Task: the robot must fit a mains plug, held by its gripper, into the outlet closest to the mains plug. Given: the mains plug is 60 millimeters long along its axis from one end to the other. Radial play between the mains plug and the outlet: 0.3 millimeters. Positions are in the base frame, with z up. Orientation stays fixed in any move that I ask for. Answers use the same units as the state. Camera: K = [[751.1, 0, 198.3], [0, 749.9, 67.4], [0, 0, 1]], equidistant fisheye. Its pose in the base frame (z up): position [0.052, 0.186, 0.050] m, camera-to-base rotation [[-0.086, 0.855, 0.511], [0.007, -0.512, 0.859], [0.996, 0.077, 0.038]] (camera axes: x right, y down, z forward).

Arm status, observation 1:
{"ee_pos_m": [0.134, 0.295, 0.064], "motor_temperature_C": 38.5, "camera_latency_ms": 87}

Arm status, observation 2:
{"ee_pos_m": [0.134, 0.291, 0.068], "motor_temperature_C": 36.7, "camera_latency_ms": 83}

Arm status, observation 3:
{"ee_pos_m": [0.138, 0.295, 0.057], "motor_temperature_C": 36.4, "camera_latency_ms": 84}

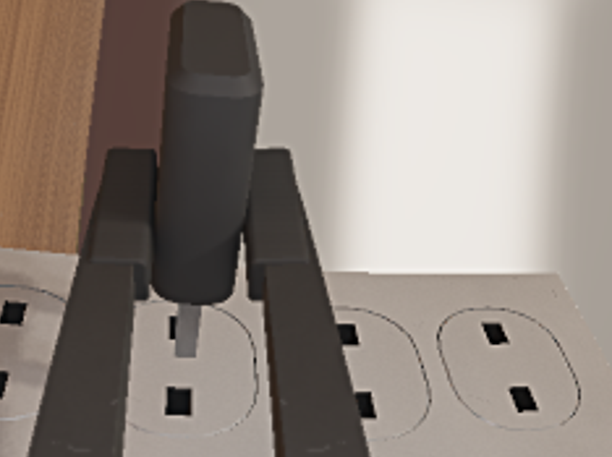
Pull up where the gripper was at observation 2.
[0.134, 0.291, 0.068]

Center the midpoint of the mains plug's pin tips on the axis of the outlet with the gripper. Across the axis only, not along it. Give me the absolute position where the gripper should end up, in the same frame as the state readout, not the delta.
[0.138, 0.295, 0.057]
